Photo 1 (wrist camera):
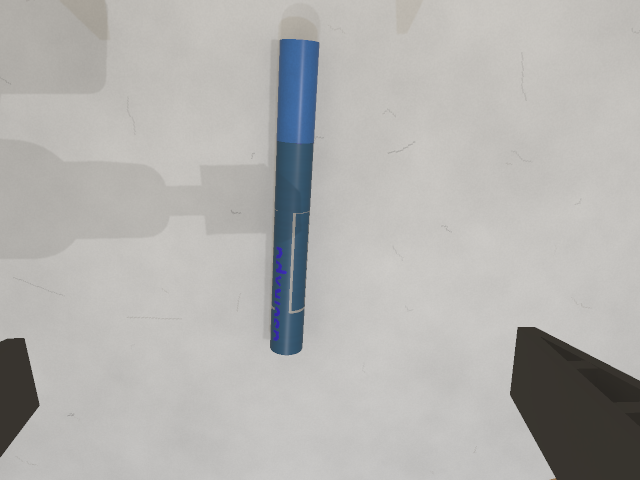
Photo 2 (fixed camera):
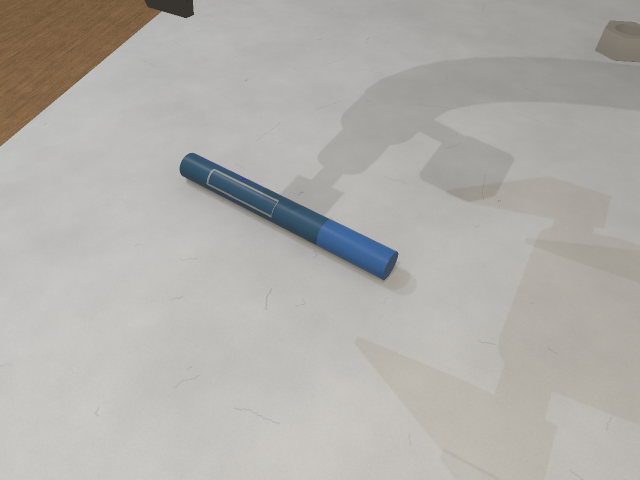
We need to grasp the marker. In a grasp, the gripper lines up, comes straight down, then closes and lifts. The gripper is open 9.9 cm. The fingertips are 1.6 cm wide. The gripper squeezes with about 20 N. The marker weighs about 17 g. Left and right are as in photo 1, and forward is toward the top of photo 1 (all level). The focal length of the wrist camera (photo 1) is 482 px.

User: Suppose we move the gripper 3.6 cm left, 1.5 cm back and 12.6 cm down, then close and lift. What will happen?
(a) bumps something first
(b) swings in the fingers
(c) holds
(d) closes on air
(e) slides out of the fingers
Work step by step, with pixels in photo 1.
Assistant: Open fingertips: [113, 248] and [326, 244]
Their height above the table: 0.6 cm
Way in: clear.
The fingers overlap it by 1.0 cm from their tips.
Width at the pads: 2.2 cm
Once gripped, the pads press on it head-on.
Weight: about 17 g
Center of mass: [292, 207], 1.8 cm horizontally from the middle of where it's gripped
The pads can hold that.
Answer: c

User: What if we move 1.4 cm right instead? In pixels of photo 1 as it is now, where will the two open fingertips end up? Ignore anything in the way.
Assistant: [98, 372] and [579, 361]

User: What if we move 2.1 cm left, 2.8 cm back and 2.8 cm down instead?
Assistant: [30, 405] and [385, 397]
